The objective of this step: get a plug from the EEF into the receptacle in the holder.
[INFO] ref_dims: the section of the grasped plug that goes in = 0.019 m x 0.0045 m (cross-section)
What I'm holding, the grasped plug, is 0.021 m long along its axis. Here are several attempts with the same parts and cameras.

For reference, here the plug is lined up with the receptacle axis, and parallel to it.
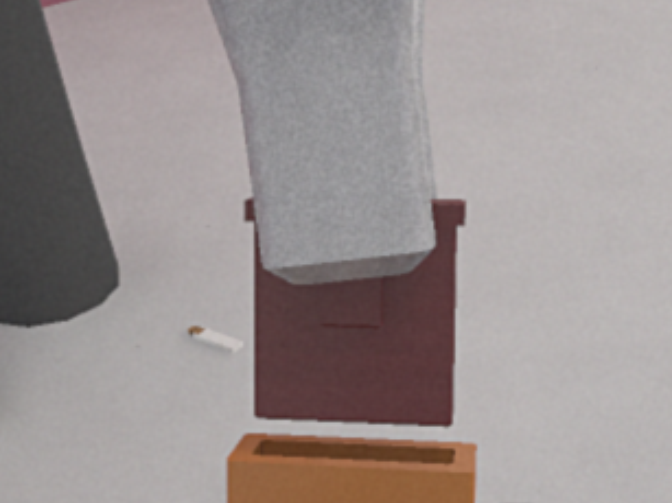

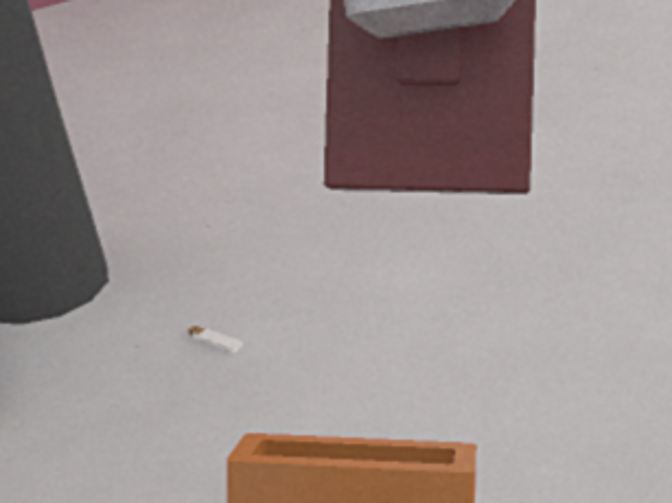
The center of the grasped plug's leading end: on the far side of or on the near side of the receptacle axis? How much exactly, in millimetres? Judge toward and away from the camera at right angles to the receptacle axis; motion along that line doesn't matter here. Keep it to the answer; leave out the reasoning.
1.0 mm to the near side
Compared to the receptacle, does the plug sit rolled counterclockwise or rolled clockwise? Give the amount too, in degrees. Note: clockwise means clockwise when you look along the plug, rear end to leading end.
2 degrees clockwise
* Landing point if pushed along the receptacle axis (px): (422, 456)
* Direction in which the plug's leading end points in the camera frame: [-0.03, 1.00, -0.02]

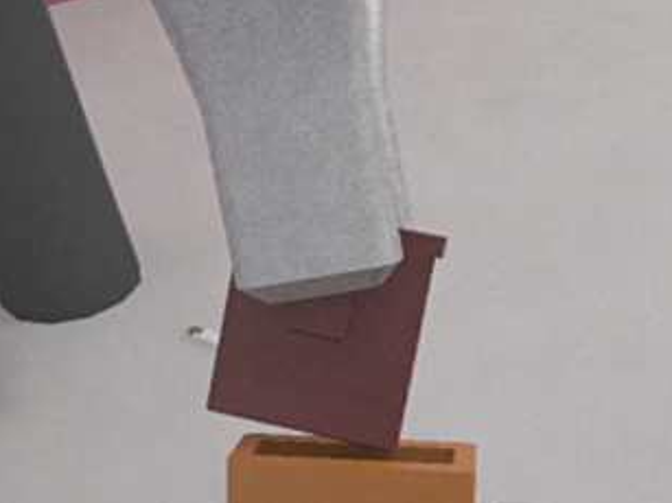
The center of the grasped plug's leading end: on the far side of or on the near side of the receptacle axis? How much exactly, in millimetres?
1.7 mm to the far side
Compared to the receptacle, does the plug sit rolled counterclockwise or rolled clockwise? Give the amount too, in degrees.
2 degrees clockwise
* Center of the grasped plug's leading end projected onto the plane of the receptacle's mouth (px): (302, 446)
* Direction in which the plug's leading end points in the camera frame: [-0.19, 0.98, 0.05]

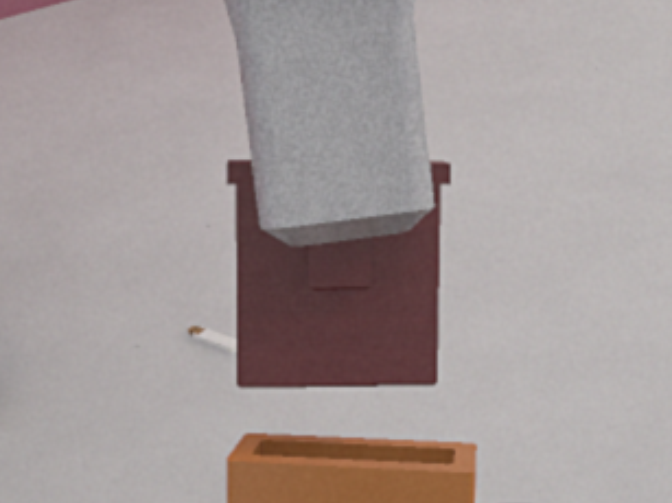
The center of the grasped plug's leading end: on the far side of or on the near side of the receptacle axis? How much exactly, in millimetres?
0.4 mm to the near side
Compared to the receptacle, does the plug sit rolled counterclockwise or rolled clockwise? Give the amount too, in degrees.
12 degrees counterclockwise
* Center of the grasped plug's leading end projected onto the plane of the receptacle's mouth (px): (336, 453)
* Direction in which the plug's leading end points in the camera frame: [-0.01, 0.99, 0.13]

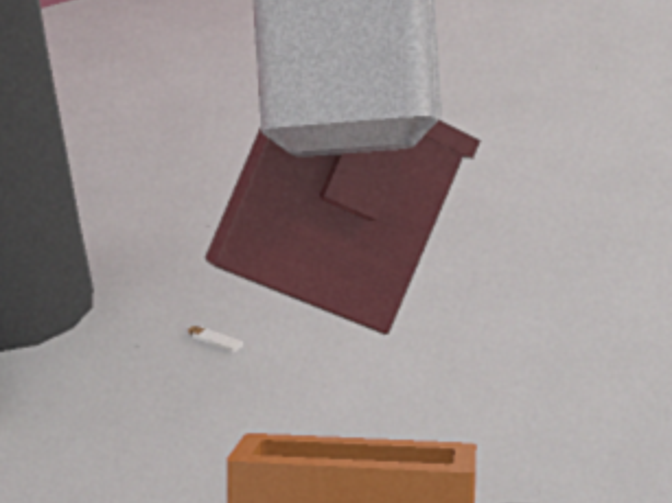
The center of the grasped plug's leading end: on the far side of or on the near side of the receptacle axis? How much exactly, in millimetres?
0.3 mm to the far side
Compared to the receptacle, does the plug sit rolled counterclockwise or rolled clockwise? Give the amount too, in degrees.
28 degrees counterclockwise
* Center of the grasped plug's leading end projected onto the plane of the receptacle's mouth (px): (296, 450)
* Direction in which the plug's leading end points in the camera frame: [-0.39, 0.92, -0.02]

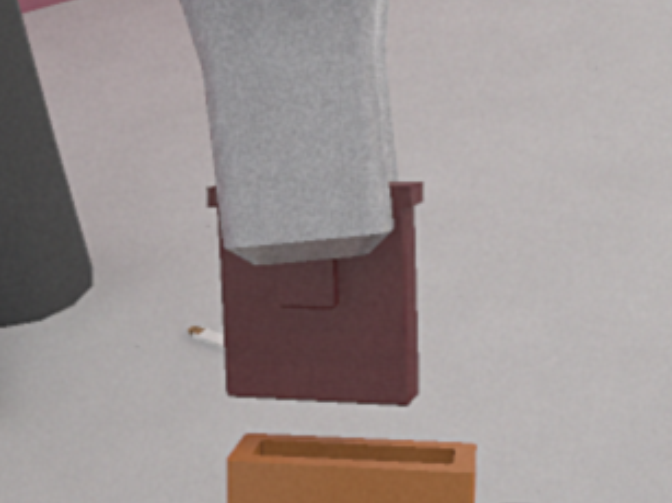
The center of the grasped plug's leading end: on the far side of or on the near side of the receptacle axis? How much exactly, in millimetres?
2.9 mm to the far side
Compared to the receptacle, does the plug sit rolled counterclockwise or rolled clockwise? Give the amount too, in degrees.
10 degrees clockwise
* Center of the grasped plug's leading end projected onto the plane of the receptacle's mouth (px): (321, 442)
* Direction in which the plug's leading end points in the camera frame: [0.03, 0.99, 0.13]

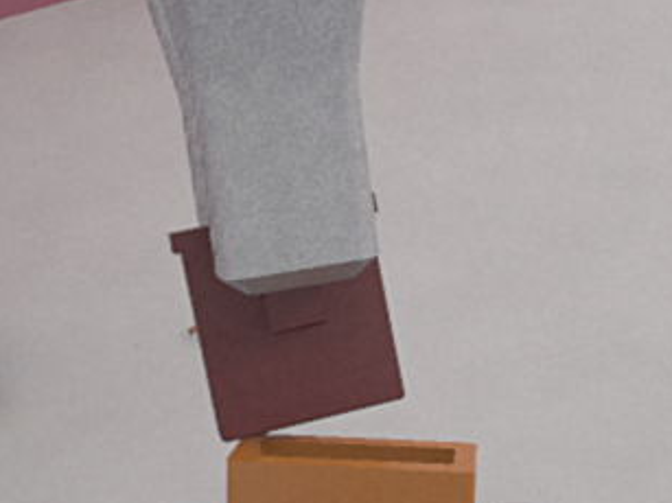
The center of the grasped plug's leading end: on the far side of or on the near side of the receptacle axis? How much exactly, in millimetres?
4.9 mm to the far side
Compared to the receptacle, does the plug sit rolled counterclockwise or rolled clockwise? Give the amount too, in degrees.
20 degrees counterclockwise
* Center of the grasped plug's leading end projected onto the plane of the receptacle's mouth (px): (312, 436)
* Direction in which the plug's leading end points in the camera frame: [0.19, 0.98, 0.08]

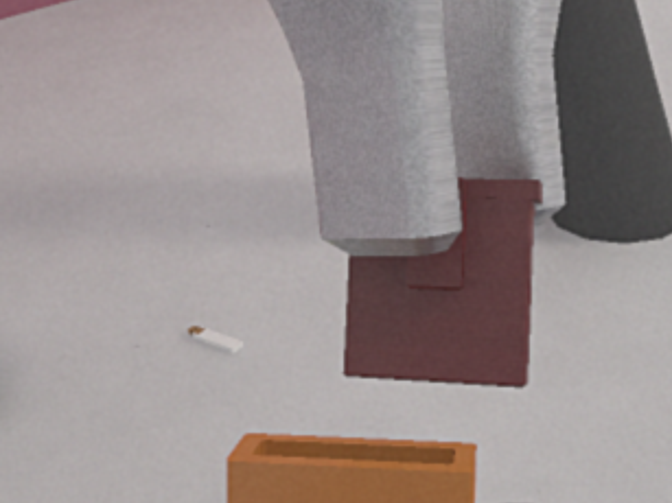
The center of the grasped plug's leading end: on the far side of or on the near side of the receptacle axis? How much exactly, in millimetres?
9.2 mm to the far side
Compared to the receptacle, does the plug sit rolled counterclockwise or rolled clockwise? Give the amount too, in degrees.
7 degrees clockwise
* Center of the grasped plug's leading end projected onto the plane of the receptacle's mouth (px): (434, 425)
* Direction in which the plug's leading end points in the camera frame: [-0.05, 1.00, -0.06]
